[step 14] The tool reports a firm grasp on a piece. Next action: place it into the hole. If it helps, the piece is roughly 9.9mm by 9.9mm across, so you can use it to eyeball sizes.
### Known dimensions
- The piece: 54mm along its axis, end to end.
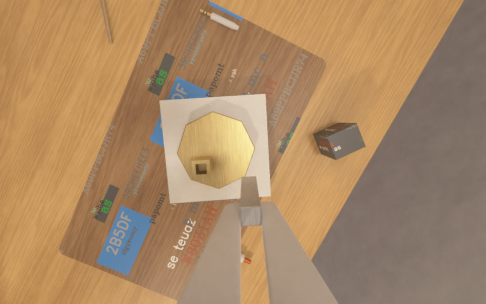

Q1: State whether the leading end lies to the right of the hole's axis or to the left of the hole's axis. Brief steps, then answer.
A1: Leading end at [249, 183], hole at [201, 169]
Gap along the axis ≈ 78.6 mm
Pushed straight in, it lands at [244, 163]
Its miss has a component of 43.5 px right
Scale that way ≈ 1.01 px/mm
Offset = 43.5 / 1.01 = 43.1 mm
=> Right
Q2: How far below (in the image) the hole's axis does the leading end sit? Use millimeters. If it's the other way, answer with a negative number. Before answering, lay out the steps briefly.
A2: Leading end at [249, 183], hole at [201, 169]
Gap along the axis ≈ 78.6 mm
Pushed straight in, it lands at [244, 163]
Its miss has a component of 4.9 px toward the top of the picture
Scale that way ≈ 1.0 px/mm
Offset = 4.9 / 1.0 = 4.9 mm
=> -4.9
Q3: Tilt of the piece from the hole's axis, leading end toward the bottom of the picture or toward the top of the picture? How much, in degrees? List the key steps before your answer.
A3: Leading end at [249, 183]
50 mm back along its center line: [250, 213]
If it were straight, that would be at [254, 208]
The difference has a component of 5.1 px toward the bottom of the picture
At about 1.96 px/mm, that's 5.1 / 1.96 = 2.6 mm
Its back end leans asin(2.6 / 50) = 3° that way, so its leading end points toward the top of the picture
=> Up, 3°
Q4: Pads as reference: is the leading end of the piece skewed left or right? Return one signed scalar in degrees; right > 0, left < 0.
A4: 0
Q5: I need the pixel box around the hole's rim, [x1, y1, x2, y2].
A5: [195, 163, 206, 174]
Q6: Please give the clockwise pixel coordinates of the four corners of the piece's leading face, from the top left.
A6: [242, 177], [255, 176], [255, 189], [243, 189]
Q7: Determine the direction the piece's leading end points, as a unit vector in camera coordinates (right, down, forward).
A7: [0.01, -0.17, 0.98]
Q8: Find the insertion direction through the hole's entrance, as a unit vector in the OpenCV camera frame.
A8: [-0.03, -0.12, 0.99]
